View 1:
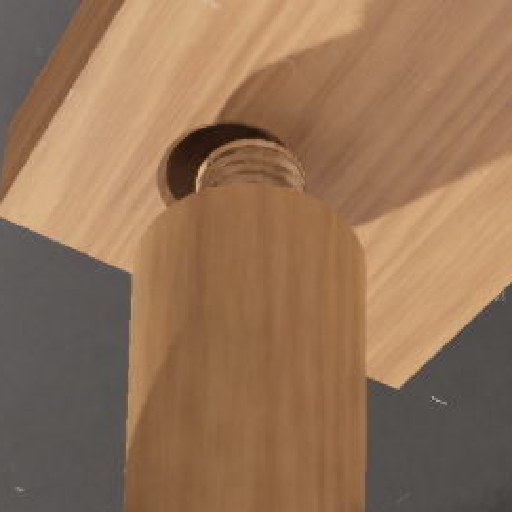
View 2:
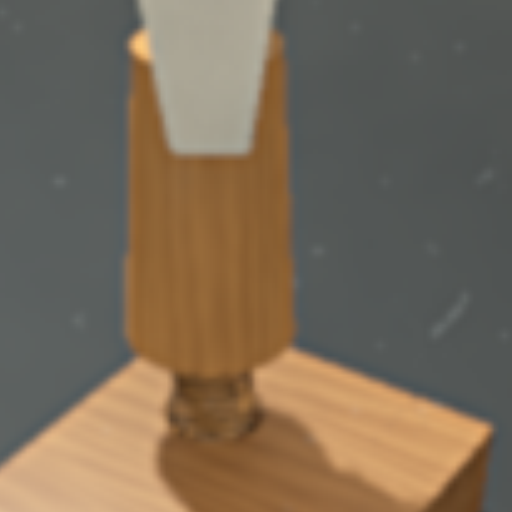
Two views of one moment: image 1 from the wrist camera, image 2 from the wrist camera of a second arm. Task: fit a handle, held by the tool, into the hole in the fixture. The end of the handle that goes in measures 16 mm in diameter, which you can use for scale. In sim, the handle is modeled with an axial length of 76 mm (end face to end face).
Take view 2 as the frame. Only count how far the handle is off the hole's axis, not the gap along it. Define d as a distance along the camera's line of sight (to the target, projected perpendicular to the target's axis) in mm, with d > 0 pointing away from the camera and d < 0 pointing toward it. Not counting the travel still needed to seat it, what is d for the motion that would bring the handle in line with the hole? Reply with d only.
3.6
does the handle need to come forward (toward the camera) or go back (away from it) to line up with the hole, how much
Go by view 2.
back, 3.6 mm
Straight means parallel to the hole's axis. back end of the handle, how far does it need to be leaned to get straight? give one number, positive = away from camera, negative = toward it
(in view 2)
-3°
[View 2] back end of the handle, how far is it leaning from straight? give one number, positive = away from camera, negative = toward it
+3°
